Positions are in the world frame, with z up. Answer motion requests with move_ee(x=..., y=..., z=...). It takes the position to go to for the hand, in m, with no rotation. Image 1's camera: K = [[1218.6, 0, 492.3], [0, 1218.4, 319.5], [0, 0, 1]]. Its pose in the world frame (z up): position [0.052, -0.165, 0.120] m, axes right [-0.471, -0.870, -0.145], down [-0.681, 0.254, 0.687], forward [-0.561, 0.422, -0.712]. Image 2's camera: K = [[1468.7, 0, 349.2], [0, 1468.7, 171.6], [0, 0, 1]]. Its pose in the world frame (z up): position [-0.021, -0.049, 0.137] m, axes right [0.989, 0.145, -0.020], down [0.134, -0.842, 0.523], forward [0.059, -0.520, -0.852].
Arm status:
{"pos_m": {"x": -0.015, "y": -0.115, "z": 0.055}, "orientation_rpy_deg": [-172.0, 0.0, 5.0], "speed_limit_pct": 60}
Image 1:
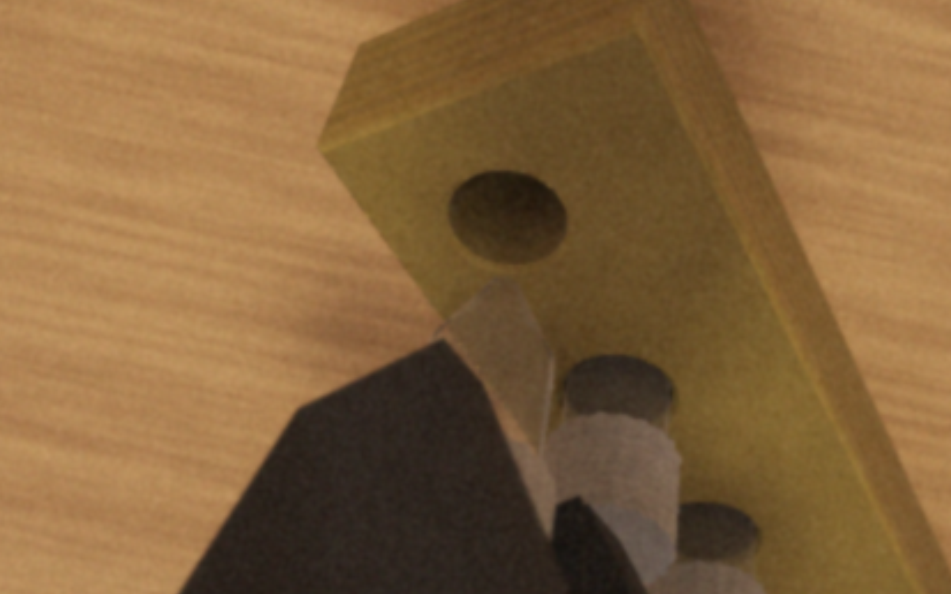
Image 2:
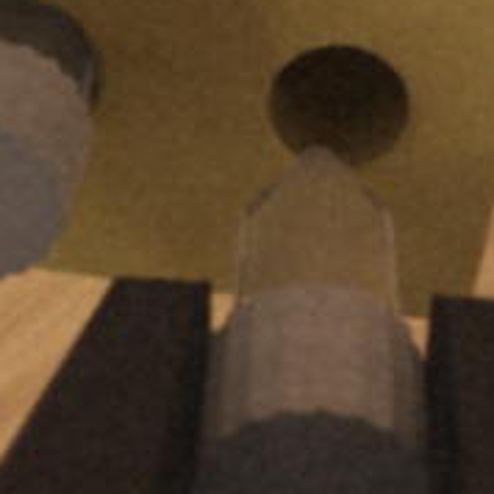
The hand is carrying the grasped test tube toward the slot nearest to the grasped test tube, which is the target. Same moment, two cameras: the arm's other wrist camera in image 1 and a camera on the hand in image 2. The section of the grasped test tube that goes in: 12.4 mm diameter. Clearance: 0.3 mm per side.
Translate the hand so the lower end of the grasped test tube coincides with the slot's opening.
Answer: move_ee(x=-0.013, y=-0.115, z=0.046)
